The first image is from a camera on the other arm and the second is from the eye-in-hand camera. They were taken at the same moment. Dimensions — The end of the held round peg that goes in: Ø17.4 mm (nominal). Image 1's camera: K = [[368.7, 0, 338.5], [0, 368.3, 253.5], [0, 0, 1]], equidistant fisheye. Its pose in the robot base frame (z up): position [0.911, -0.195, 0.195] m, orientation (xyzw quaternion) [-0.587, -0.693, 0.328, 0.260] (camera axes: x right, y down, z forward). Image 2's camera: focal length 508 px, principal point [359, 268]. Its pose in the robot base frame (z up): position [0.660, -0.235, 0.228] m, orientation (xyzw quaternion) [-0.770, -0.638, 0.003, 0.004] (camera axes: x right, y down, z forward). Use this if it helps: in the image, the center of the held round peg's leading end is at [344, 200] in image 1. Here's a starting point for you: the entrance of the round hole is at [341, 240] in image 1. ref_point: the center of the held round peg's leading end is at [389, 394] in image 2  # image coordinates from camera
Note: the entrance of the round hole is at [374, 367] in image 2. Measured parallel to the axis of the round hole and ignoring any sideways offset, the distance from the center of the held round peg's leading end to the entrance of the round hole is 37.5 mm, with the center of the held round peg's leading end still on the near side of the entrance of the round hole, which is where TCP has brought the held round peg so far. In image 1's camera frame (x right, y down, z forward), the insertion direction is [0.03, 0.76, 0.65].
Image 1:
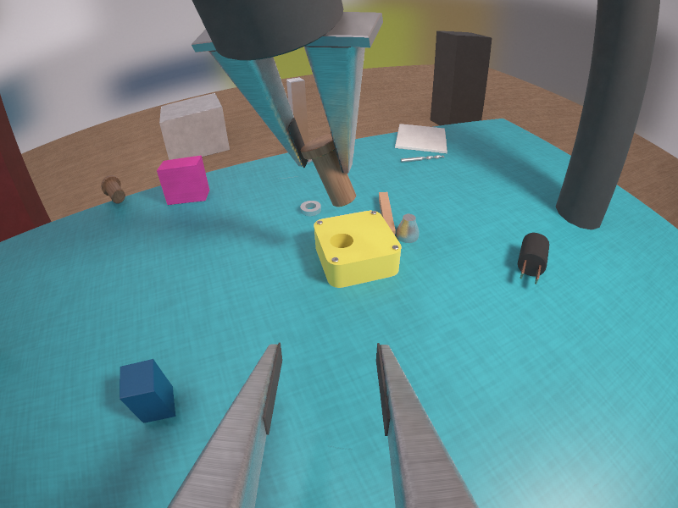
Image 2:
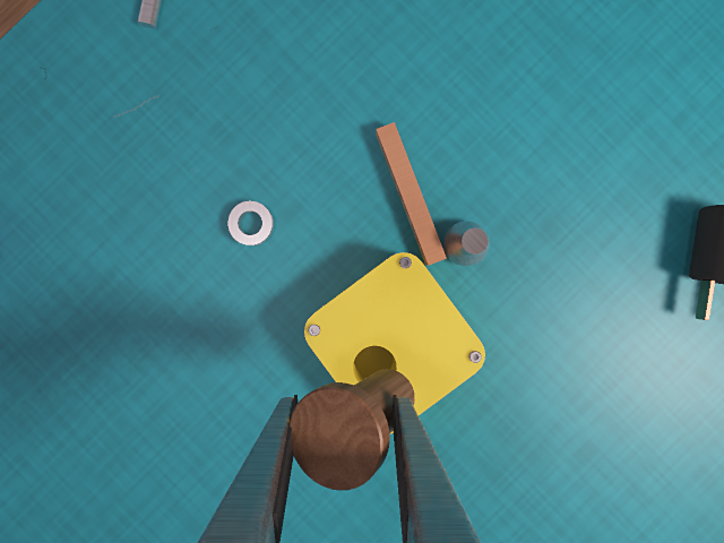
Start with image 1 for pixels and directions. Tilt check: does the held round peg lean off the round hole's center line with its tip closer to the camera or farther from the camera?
closer
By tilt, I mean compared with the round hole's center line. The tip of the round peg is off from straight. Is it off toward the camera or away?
toward
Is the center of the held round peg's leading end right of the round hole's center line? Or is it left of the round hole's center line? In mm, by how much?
3 mm right
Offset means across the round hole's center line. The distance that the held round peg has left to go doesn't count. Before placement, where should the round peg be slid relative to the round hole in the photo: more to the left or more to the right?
It should be slid more to the left.
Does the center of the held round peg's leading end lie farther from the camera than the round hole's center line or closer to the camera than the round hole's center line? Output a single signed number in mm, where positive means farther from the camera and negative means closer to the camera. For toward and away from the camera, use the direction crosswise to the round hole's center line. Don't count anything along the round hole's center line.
-3
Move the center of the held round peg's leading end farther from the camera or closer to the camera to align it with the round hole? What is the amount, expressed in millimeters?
3 mm farther
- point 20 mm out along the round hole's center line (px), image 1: [341, 218]
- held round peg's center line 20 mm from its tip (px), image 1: [333, 175]
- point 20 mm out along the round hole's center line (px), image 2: [376, 377]
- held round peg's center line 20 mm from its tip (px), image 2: [368, 411]
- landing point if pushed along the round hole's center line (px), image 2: [384, 372]
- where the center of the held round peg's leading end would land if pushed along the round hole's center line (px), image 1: [345, 243]
